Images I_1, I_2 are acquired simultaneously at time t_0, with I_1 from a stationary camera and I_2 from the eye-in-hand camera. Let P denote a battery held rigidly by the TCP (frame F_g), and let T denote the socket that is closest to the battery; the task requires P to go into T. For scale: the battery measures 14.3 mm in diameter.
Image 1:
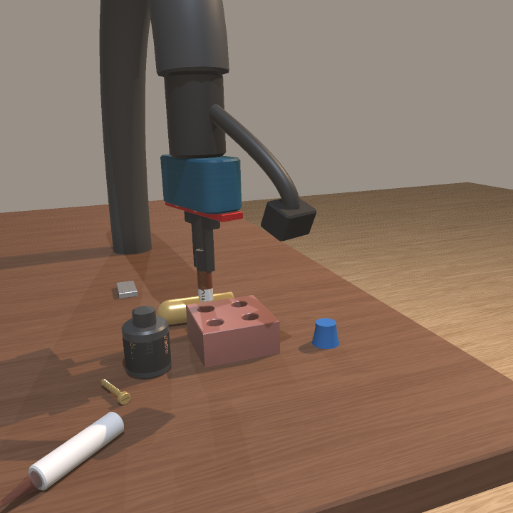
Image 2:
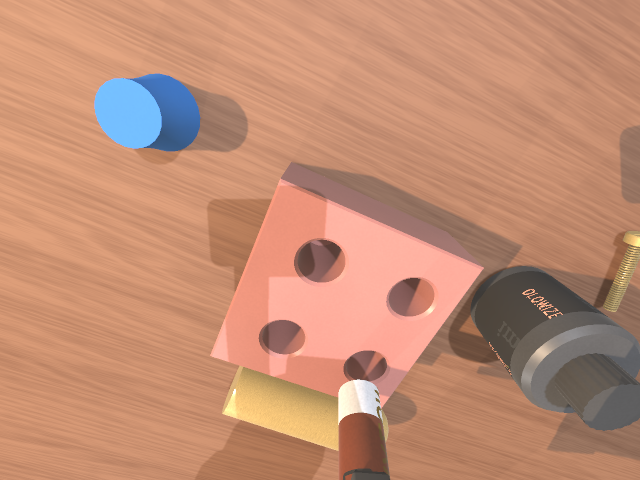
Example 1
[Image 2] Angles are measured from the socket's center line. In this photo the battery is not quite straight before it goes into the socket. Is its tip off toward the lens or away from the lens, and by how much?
Toward the lens, 3.9°
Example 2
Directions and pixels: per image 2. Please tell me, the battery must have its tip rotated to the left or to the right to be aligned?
To the left.
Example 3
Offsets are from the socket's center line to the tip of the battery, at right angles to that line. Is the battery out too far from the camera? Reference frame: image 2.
Yes
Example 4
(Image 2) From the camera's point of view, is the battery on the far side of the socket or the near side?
The far side
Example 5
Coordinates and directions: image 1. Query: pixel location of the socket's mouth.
[205, 309]
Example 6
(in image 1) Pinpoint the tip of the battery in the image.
[206, 299]
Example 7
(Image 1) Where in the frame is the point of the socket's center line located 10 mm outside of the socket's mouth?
[205, 299]
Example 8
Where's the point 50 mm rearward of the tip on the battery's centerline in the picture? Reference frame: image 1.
[202, 249]
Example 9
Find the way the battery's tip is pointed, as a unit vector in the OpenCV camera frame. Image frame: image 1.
[0.04, 0.98, 0.20]
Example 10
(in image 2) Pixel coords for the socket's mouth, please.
[366, 368]
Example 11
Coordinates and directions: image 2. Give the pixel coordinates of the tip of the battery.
[358, 392]
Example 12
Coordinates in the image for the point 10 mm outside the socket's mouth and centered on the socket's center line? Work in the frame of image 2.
[370, 391]
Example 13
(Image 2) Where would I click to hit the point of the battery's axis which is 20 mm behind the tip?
[362, 453]
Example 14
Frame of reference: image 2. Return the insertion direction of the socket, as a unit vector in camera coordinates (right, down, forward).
[-0.01, -0.38, 0.93]
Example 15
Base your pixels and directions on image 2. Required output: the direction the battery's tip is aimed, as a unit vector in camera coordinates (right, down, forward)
[0.04, -0.45, 0.89]
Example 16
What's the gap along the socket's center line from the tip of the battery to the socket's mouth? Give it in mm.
7.5 mm
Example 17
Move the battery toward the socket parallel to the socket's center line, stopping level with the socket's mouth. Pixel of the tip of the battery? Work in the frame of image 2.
[356, 375]
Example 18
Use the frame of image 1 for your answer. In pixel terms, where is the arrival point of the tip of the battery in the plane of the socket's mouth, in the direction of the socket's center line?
[206, 306]
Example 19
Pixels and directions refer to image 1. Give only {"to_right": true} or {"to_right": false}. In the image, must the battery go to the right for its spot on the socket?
{"to_right": false}
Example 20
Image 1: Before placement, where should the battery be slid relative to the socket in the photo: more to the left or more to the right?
It should be slid more to the left.
